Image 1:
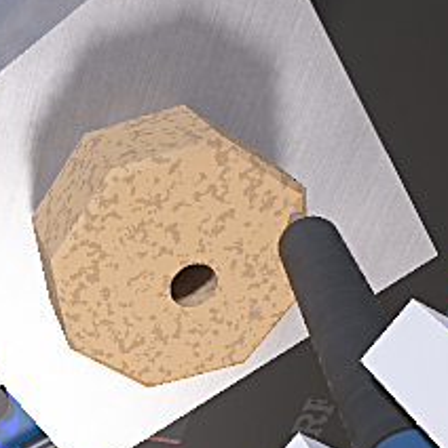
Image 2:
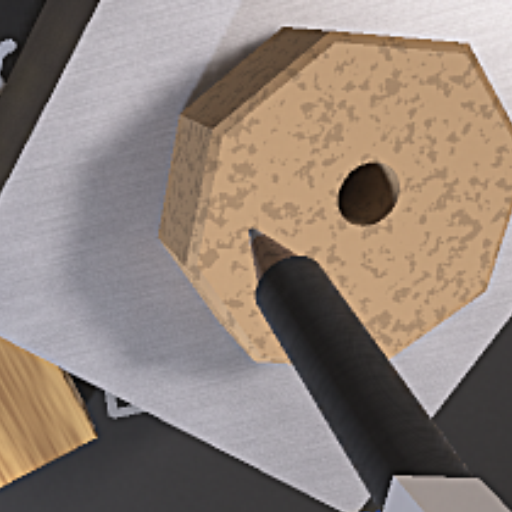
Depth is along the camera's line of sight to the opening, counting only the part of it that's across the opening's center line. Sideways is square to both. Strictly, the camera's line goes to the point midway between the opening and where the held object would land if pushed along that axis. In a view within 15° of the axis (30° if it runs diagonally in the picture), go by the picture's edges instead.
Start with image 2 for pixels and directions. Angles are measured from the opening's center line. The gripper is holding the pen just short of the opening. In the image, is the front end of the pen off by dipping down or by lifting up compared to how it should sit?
up

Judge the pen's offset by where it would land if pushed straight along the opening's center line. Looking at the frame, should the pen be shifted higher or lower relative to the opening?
Higher

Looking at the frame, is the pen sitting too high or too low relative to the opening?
Too low

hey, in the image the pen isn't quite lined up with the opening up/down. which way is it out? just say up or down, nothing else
down

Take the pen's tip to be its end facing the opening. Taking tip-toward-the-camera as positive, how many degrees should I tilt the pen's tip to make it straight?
-10 degrees

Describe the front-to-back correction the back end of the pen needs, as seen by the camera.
Leaning toward the camera

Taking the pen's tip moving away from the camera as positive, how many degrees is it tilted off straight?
-10°

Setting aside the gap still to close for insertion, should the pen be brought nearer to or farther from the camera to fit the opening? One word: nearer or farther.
farther
